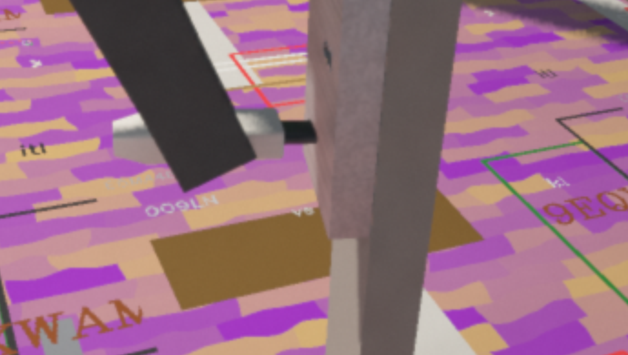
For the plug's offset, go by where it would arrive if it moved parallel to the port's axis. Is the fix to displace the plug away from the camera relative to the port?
No
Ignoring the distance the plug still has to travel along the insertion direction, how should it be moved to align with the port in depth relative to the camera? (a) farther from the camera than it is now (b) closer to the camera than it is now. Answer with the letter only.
b
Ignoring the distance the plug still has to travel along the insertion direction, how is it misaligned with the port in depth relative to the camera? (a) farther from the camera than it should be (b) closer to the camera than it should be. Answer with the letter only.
a
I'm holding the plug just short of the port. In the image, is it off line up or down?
down
